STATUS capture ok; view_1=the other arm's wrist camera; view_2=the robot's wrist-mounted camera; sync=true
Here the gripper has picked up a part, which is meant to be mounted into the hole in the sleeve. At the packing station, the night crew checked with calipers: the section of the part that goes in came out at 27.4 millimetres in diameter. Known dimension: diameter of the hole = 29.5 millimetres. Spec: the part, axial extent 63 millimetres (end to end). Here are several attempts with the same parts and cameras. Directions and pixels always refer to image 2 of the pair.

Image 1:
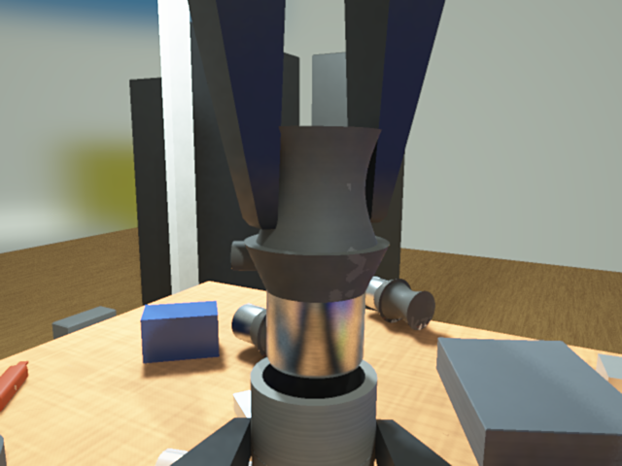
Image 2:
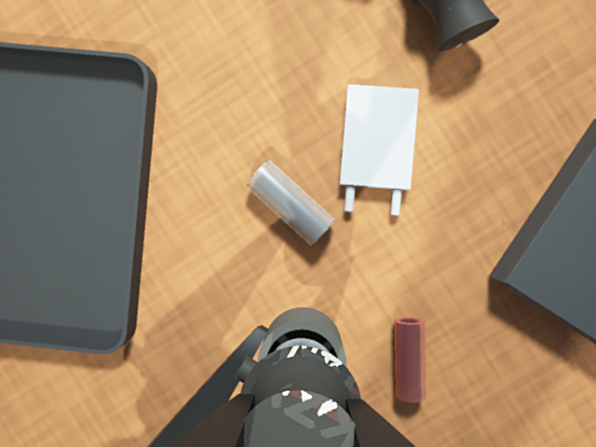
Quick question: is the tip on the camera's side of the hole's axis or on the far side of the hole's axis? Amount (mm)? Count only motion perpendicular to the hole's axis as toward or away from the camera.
0.9 mm to the far side
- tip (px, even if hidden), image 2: [301, 372]

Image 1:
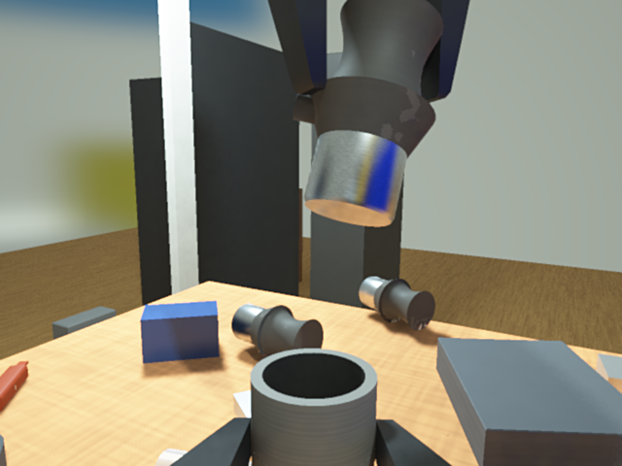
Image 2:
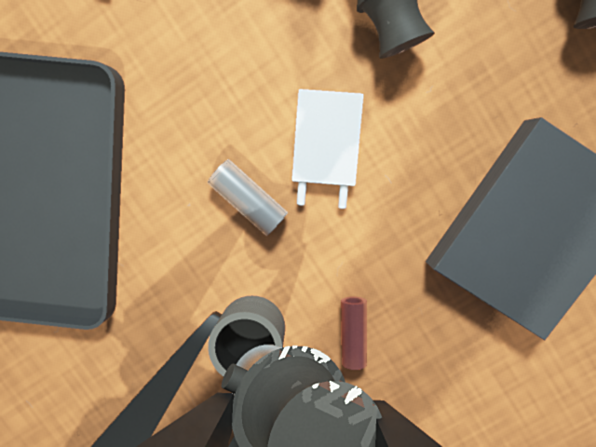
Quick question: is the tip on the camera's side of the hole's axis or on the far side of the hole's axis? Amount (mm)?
9.1 mm to the camera's side
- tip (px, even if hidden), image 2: [265, 380]

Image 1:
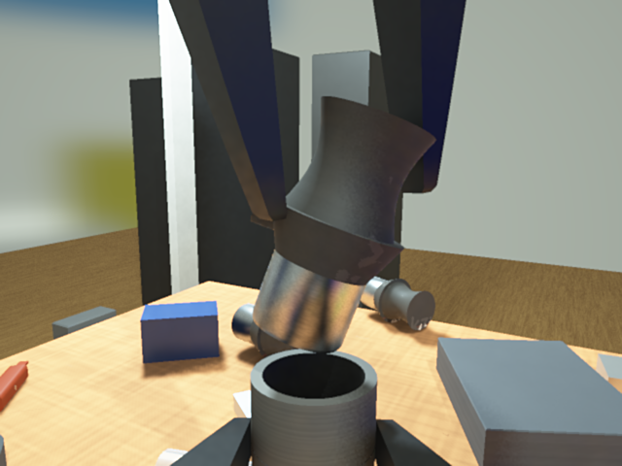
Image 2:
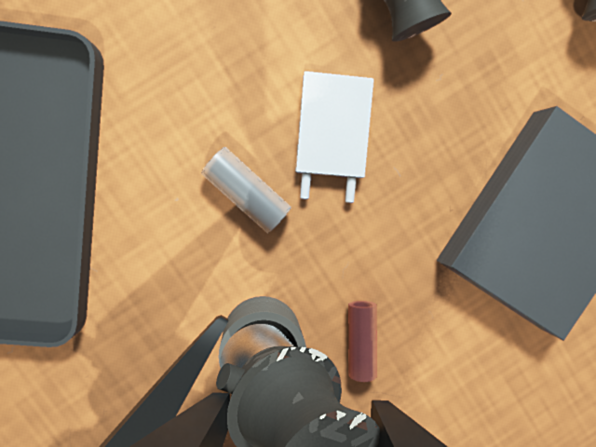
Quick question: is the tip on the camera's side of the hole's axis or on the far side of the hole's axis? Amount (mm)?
4.2 mm to the camera's side
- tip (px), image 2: [254, 356]

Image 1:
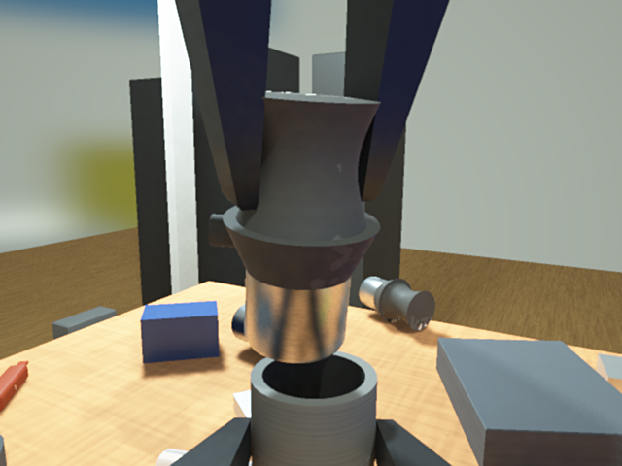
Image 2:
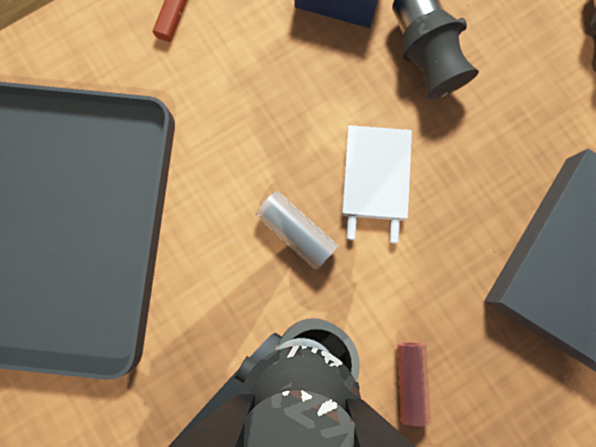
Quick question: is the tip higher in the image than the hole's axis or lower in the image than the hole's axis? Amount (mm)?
1.0 mm lower
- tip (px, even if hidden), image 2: [301, 372]
